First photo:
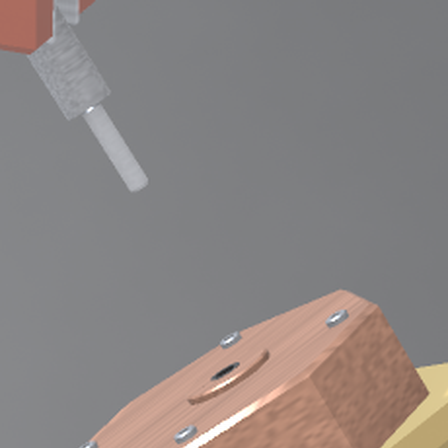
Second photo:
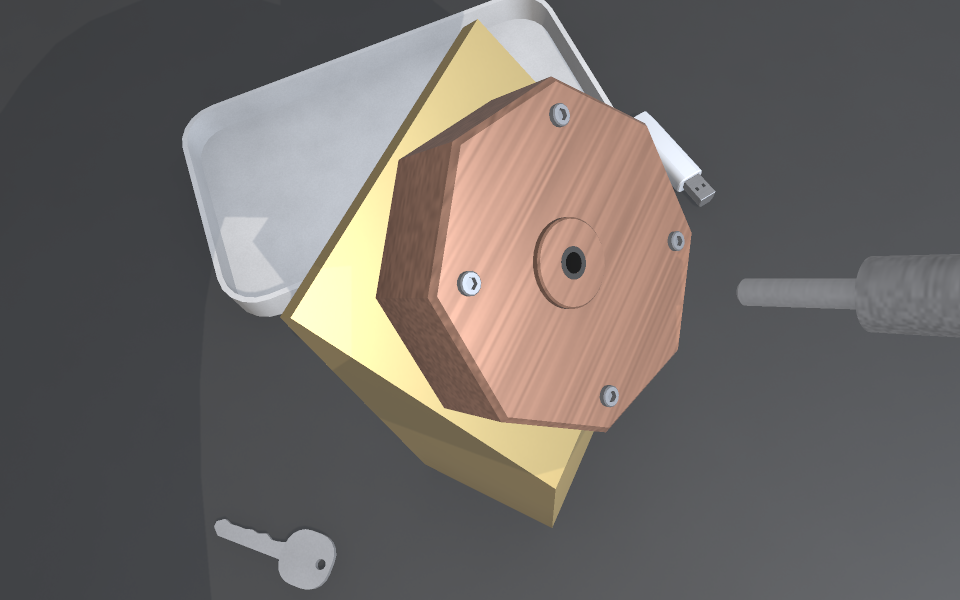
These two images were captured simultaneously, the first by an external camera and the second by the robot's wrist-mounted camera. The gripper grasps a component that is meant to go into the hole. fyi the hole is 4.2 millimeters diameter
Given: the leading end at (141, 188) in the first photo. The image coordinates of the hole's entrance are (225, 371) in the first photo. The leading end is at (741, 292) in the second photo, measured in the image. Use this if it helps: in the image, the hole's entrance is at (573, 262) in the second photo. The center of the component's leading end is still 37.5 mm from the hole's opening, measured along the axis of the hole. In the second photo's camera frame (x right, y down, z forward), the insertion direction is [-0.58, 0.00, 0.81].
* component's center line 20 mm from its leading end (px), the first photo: (83, 97)
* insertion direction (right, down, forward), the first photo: [0.53, 0.81, 0.25]
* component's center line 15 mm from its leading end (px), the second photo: (847, 293)
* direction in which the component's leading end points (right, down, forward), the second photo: [-0.61, -0.02, 0.79]
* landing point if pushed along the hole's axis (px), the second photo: (567, 293)
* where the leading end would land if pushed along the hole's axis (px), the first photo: (242, 355)
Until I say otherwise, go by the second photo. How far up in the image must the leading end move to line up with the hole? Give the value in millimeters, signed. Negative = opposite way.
6
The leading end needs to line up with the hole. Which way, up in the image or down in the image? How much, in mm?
6 mm up
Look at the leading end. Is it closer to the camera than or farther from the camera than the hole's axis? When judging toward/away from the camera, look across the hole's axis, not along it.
closer
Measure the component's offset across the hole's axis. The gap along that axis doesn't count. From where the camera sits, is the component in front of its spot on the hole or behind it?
in front
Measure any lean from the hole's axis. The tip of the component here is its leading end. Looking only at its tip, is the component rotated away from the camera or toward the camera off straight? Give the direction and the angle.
Toward the camera, 1.8°
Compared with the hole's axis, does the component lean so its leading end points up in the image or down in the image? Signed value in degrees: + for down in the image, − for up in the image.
-1.4
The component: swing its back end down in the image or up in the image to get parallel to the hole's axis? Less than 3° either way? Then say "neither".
neither
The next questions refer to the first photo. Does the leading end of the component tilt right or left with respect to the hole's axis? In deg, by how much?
1.0° right
